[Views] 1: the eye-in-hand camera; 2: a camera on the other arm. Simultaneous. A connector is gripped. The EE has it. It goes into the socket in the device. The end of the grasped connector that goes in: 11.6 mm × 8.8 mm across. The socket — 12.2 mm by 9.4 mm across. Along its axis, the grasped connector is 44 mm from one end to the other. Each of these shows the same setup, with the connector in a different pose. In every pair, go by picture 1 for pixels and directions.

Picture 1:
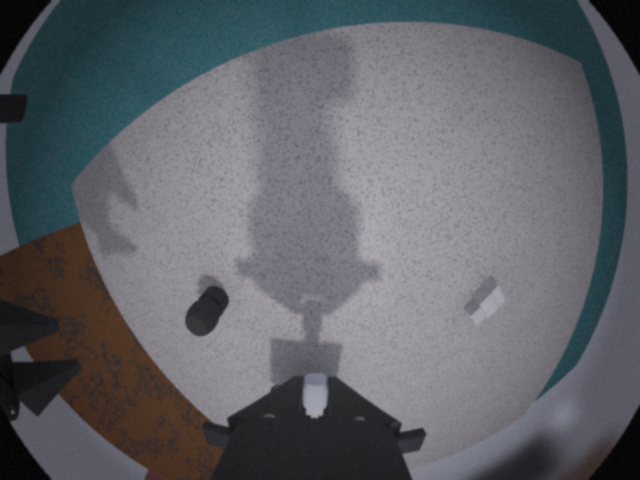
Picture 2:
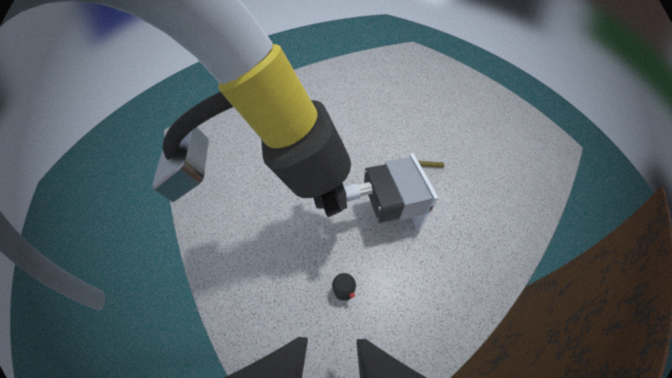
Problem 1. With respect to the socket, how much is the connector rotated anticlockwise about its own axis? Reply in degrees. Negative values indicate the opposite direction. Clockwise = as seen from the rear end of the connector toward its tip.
0
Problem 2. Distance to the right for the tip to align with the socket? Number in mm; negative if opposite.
-4
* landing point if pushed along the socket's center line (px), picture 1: (314, 412)

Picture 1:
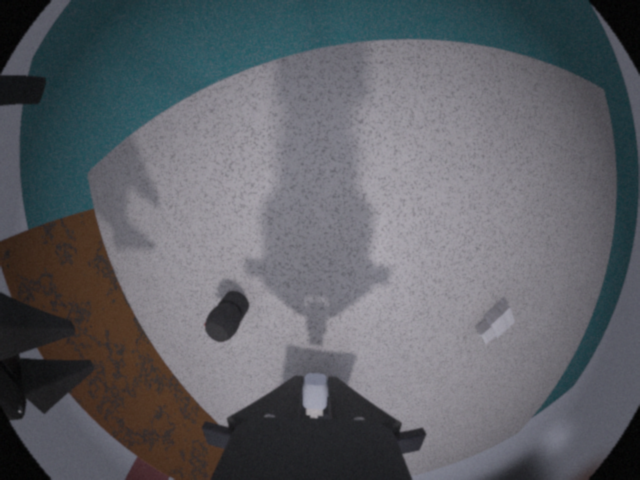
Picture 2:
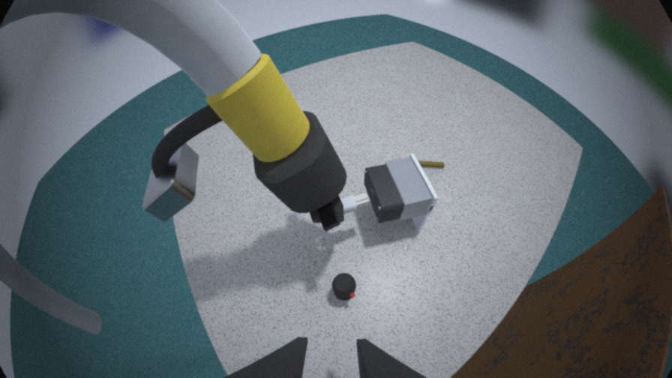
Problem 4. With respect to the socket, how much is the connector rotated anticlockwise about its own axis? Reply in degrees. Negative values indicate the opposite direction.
0
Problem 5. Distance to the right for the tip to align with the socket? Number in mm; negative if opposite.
8
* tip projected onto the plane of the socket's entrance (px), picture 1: (313, 416)
